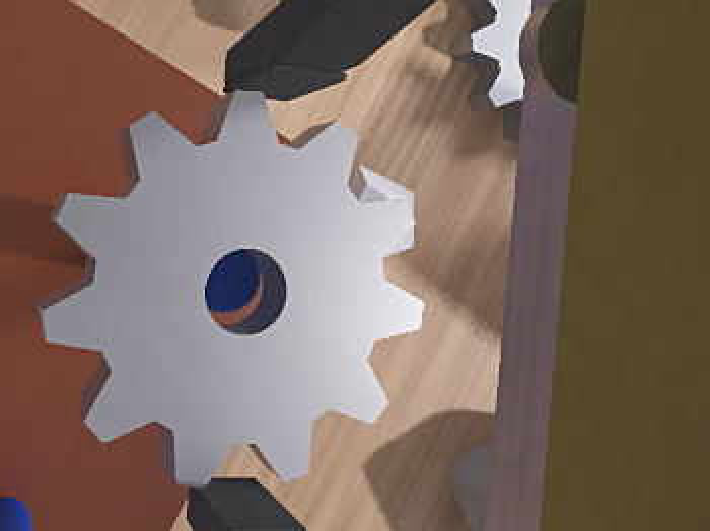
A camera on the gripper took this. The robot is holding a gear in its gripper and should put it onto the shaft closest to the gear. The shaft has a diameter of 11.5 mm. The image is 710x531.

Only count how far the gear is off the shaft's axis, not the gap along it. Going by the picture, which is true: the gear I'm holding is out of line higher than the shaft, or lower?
lower
